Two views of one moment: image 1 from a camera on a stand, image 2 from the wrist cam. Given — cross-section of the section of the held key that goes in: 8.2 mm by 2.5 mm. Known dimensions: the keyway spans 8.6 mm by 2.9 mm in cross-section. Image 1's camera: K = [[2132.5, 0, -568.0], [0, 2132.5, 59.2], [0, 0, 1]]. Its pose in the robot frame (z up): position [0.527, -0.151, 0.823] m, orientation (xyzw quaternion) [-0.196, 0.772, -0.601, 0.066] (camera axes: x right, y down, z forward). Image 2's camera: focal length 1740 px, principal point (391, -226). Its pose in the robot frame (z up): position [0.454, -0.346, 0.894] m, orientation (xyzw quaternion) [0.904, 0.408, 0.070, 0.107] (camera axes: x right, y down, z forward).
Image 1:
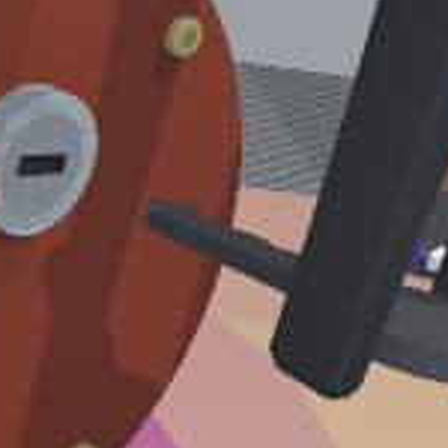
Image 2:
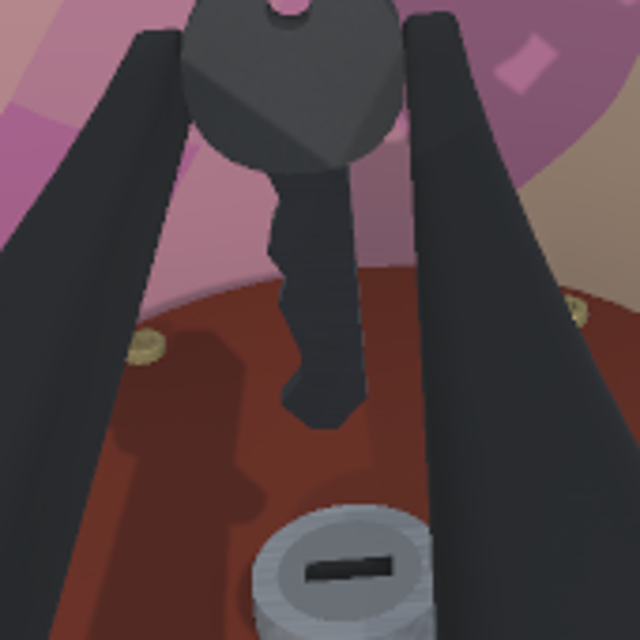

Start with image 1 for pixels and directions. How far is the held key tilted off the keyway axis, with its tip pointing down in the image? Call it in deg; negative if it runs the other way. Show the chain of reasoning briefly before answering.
Tip at (152, 208)
30 mm back along its center line: (363, 305)
If it were straight, that would be at (363, 305)
The difference has a component of 0.0 px down in the image
At about 9.17 px/mm, that's 0.0 / 9.17 = 0.0 mm
Its tail end leans asin(0.0 / 30) = 0° that way
Answer: 0
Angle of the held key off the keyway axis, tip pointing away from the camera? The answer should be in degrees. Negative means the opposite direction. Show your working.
If it were straight, the held key would be seen about 54° from end-on
It's seen about 54° from end-on
Its tail end leans 54 - 54 = 0°
Answer: 0
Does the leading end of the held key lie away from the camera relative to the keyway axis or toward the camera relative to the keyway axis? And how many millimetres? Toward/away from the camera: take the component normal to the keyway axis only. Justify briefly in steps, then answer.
Image 1: tip at (152, 208), keyway at (41, 165)
Image 2: tip at (325, 421), keyway at (349, 569)
Let g be the gap along the axis, d the offset away from image 1's camera, and s the offset downward in image 1
s ≈ -0.9 mm
In image 1 it looks 13.8 mm out along the axis: 0.77 g + 0.63 d = 13.8
In image 2 it looks -1.1 mm across the axis (right is positive): -0.92 d + 0.38 s = -1.1
Solving: g = 17.2 mm, d = 0.8 mm
Answer: 0.8 mm away
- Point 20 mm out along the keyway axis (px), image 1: (163, 221)
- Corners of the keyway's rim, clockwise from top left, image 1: (19, 156), (67, 152), (63, 173), (15, 177)
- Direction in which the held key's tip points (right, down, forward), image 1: [-0.50, -0.30, 0.82]
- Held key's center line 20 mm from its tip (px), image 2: (309, 232)
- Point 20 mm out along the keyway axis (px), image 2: (334, 391)
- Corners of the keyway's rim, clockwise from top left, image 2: (305, 562), (392, 555), (393, 575), (305, 583)
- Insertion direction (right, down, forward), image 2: [0.07, 0.97, 0.25]
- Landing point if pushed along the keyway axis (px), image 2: (339, 574)
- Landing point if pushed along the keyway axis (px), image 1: (48, 160)
